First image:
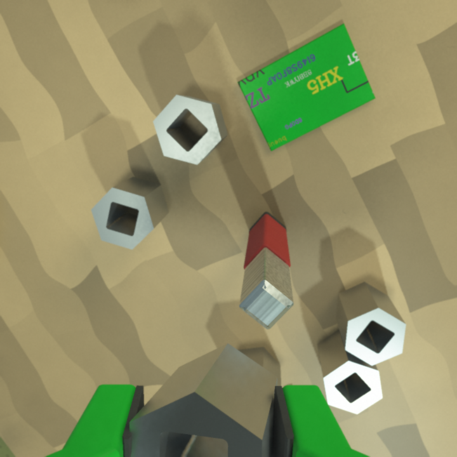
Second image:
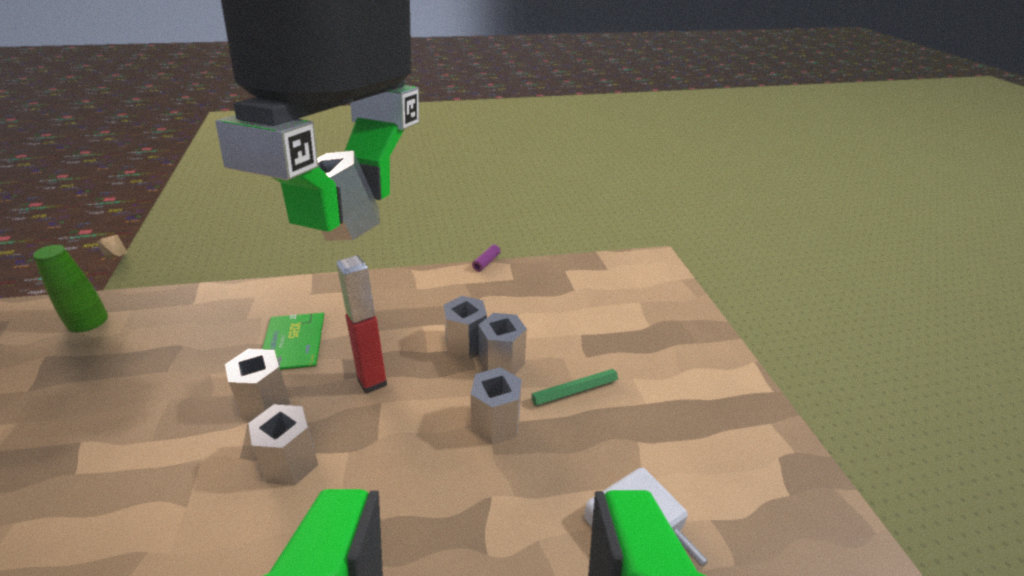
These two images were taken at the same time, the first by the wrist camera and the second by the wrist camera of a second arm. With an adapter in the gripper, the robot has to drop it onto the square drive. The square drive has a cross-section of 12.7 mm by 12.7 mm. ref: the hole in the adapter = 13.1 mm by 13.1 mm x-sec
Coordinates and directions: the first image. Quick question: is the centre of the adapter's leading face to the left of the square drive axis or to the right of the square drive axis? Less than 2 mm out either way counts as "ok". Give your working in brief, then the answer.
Leading end at (226, 399), square drive at (266, 307)
Gap along the axis ≈ 29.4 mm
Pushed straight on, it lands at (235, 339)
Its miss has a component of 27.8 px left
Scale that way ≈ 3.17 px/mm
Offset = 27.8 / 3.17 = 8.8 mm
Answer: left
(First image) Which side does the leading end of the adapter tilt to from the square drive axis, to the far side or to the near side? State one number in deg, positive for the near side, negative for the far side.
-13
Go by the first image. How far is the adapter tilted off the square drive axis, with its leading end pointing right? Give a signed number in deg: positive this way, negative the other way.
7
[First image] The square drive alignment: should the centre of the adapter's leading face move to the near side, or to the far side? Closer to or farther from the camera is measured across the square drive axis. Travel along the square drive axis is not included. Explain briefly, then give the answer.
The first image: leading end at (226, 399), square drive at (266, 307)
The second image: leading end at (353, 224), square drive at (351, 261)
Let g be the gap along the axis, d the offset away from the first image's camera, and s the offset to the right in the first image
s ≈ -8.8 mm
In the first image it looks 23.4 mm out along the axis: 0.44 g + 0.89 d + 0.06 s = 23.4
In the second image it looks 16.9 mm out along the axis: 0.84 g - 0.35 d + 0.42 s = 16.9
Solving: g = 29.6 mm, d = 12.2 mm
Answer: near side
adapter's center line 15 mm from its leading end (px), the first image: (212, 428)
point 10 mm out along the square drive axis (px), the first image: (265, 323)
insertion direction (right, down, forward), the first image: [0.09, -0.27, 0.96]
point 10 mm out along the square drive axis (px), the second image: (348, 245)
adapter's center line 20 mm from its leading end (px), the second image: (335, 187)
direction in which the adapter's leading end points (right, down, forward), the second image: [0.23, 0.76, 0.61]
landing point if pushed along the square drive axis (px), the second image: (362, 276)
